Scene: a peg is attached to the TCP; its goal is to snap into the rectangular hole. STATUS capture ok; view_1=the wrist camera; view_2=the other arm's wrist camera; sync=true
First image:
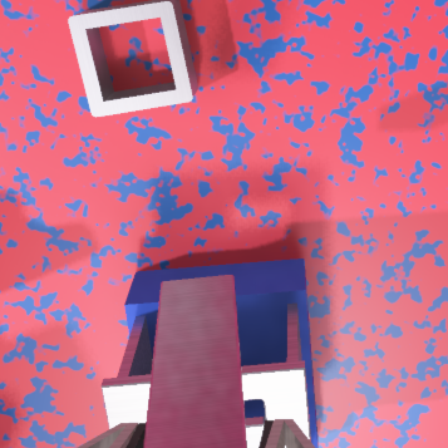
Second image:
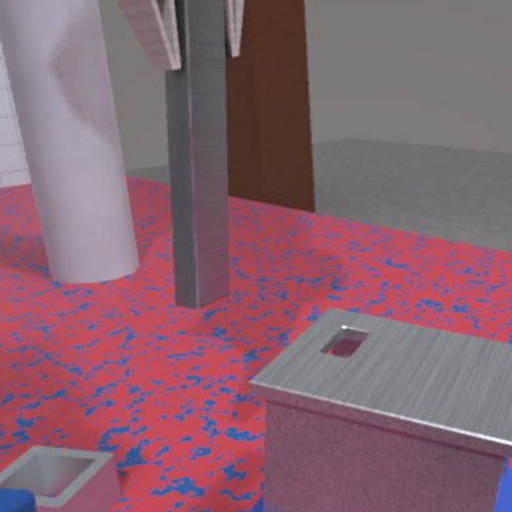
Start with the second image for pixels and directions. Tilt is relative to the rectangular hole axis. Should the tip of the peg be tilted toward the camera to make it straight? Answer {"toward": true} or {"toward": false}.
{"toward": false}

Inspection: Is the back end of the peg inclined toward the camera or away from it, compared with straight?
The back end is inclined 7° away from the camera.

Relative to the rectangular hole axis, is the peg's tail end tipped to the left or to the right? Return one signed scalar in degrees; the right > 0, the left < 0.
-1

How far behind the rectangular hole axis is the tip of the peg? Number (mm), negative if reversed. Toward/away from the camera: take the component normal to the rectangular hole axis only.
14.1

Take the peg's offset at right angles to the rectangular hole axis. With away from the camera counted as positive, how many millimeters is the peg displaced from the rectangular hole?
14.1 mm

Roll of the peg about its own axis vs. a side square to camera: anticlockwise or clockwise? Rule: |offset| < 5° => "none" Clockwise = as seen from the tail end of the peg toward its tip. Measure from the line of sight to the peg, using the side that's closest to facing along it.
Clockwise

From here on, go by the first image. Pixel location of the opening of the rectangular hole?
(229, 415)

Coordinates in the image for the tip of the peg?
(198, 291)

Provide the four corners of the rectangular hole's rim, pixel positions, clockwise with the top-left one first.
(192, 405), (263, 399), (266, 424), (196, 431)

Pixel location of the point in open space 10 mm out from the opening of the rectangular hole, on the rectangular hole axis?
(227, 439)

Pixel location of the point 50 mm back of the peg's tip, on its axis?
(197, 401)

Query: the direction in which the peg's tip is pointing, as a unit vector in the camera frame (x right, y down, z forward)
[-0.21, -0.30, 0.93]

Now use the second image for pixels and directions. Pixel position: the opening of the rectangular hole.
(345, 341)

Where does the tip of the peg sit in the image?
(203, 300)

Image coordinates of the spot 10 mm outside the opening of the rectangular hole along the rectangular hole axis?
(348, 306)

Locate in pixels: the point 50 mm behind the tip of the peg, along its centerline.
(197, 108)

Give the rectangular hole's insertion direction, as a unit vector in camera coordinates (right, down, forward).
[-0.08, 0.89, 0.44]

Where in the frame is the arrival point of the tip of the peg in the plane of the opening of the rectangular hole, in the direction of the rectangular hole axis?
(203, 315)

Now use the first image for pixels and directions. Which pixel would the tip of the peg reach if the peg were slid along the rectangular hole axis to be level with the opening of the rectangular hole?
(200, 282)

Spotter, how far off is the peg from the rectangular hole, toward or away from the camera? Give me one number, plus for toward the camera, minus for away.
+39.3 mm

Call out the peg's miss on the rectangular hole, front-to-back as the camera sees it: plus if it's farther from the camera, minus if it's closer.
-39.3 mm

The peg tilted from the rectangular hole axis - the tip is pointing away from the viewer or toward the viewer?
Away
